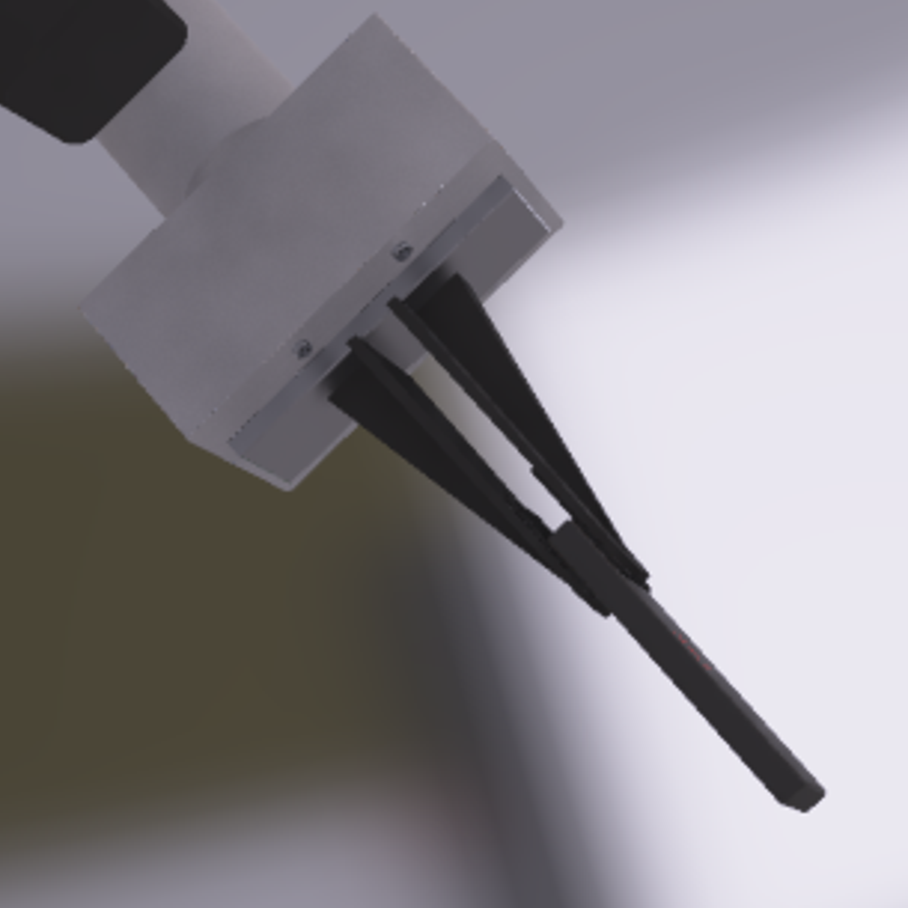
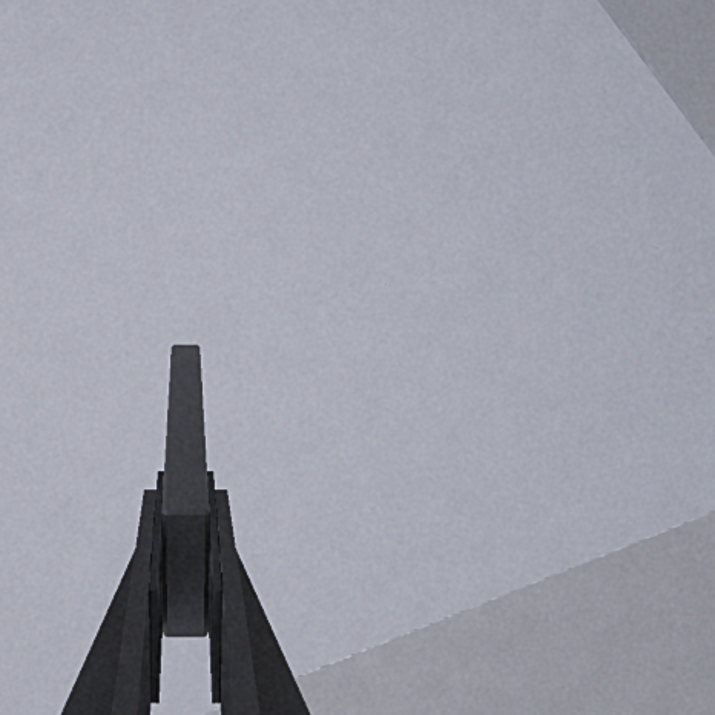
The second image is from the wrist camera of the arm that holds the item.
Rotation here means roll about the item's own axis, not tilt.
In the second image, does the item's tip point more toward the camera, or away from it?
away
